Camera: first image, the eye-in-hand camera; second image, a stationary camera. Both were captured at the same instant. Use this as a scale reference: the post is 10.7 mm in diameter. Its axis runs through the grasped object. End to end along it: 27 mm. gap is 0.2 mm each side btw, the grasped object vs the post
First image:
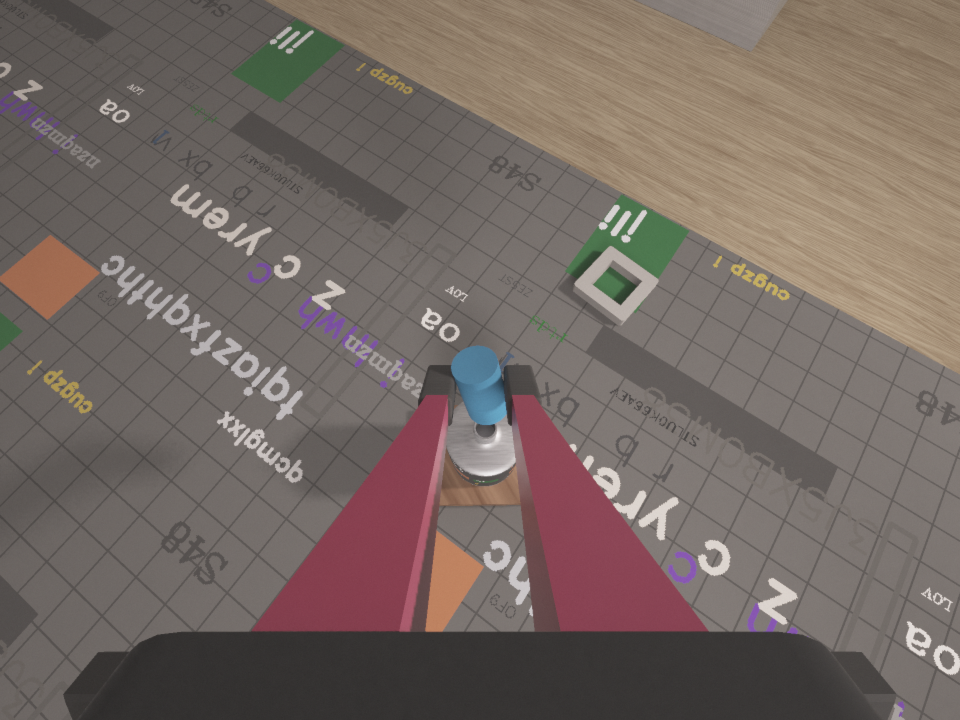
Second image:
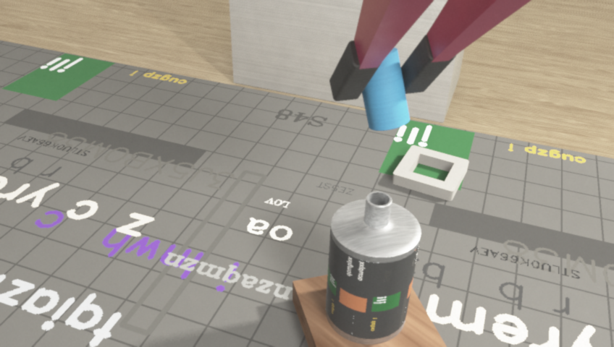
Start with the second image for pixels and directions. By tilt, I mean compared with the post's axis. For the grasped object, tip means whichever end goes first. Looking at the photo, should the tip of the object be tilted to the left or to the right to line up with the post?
To the left.
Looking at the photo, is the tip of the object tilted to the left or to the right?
To the right.
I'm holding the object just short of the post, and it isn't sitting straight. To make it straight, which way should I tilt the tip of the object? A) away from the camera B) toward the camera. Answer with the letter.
A
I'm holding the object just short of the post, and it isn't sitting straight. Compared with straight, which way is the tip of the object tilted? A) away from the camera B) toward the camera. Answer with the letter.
B
